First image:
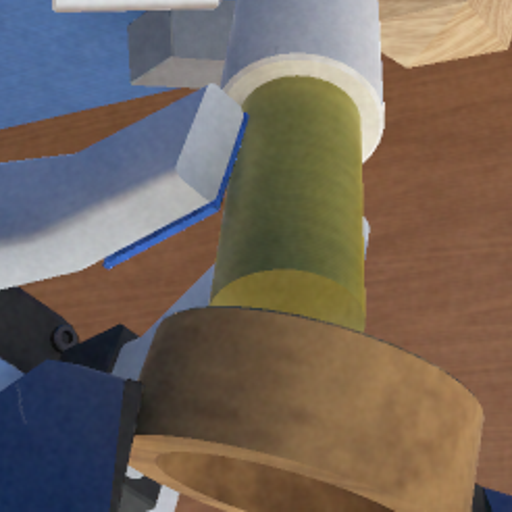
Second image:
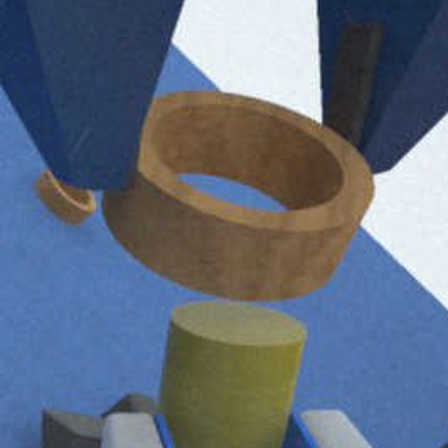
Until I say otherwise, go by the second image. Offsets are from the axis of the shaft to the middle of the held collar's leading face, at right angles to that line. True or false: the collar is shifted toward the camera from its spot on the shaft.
False
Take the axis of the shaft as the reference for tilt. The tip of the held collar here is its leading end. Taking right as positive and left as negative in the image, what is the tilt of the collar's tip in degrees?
-11°
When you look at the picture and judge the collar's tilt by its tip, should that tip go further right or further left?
The tip should go further right.
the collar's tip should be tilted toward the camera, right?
yes
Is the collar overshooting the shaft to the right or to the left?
left
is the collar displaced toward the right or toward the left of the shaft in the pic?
toward the left
